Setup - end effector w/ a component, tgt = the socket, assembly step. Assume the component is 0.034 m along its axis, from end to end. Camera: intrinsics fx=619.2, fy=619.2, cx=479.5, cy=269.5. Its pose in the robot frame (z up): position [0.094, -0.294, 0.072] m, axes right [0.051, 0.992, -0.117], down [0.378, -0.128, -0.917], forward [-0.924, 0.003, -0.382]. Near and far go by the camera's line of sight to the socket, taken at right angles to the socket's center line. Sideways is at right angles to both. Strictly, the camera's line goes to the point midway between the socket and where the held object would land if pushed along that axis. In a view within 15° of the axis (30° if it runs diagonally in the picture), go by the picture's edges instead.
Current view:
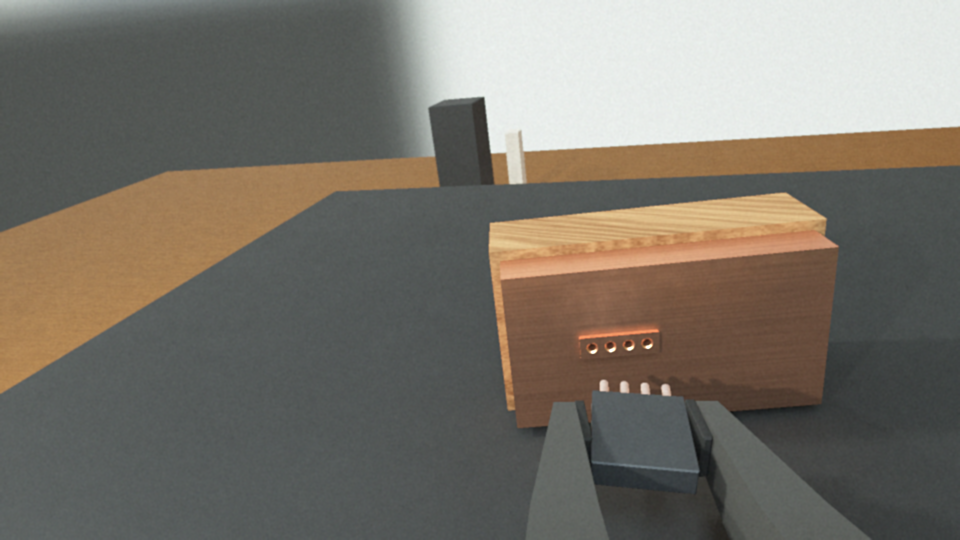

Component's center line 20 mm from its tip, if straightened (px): [652, 435]
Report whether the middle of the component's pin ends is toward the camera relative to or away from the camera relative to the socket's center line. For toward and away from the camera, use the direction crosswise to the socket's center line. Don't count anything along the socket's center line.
Away
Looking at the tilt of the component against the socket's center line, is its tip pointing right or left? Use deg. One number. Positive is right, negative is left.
8
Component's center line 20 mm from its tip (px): [639, 434]
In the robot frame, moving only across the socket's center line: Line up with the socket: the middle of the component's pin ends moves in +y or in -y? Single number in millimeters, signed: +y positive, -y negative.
-0.6
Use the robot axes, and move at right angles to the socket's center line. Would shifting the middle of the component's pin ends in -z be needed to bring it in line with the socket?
No
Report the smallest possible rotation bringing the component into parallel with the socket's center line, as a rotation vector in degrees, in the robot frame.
[0, 0, 8]
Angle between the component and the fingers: 8°
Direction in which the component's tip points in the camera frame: [0.17, -0.39, 0.90]
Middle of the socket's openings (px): [619, 345]
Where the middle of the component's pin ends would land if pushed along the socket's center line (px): [621, 350]
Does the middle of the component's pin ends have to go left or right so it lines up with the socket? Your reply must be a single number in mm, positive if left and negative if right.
0.1
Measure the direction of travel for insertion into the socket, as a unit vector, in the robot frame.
[-1.00, 0.08, 0.00]
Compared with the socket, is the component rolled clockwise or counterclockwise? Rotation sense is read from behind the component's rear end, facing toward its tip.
Clockwise
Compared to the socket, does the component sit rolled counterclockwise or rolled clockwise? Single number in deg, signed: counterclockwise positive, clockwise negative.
-5
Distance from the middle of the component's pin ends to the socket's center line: 1.7 mm
